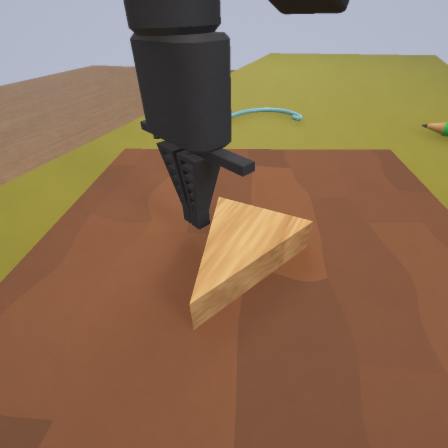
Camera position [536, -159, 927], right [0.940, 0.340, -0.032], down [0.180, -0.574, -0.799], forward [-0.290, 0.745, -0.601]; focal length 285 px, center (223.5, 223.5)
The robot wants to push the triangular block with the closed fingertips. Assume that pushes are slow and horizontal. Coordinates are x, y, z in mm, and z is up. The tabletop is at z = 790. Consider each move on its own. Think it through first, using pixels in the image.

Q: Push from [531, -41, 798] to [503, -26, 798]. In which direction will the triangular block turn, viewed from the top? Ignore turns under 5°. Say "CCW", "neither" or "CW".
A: Center of mass: [243, 245]
Path: [291, 283] to [252, 255]
Looking along the push, its line passes 1 mm left of the center of mass.
That leaves almost no lever to turn it.
Answer: neither

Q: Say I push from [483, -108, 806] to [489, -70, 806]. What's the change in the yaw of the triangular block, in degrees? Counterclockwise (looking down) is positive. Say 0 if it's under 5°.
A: Center of mass: [243, 245]
Path: [159, 355] to [204, 294]
The line of the push goes through the center of mass.
That leaves almost no lever to turn it.
Answer: 0
